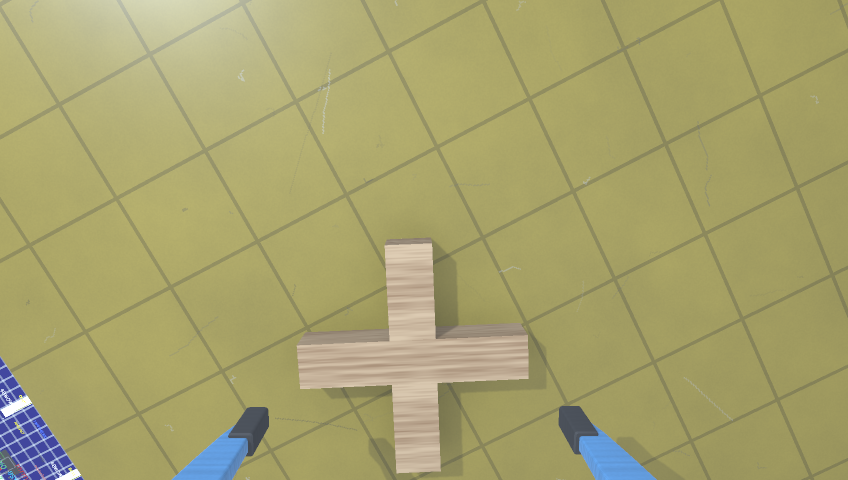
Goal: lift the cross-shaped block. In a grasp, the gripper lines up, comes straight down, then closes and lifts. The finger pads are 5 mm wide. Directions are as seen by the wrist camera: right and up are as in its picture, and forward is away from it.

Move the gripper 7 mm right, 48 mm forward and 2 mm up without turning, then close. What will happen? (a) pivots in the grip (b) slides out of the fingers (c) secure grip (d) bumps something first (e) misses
d

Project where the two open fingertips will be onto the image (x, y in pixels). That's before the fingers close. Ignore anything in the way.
(318, 375) and (546, 375)

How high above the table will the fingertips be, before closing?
10 mm

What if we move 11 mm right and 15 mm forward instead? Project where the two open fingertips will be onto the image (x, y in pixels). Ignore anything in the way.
(310, 403) and (577, 402)
